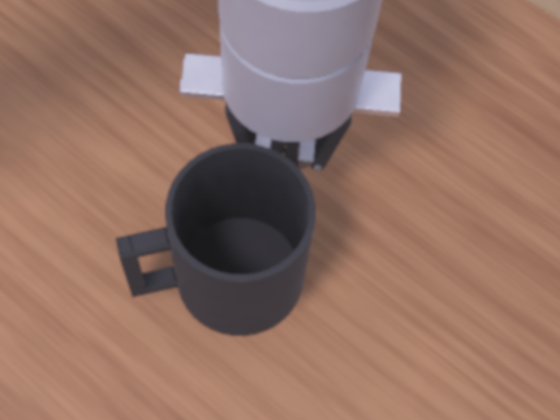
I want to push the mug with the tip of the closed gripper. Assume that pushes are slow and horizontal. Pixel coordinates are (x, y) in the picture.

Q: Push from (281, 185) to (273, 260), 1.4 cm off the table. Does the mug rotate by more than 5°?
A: Yes.
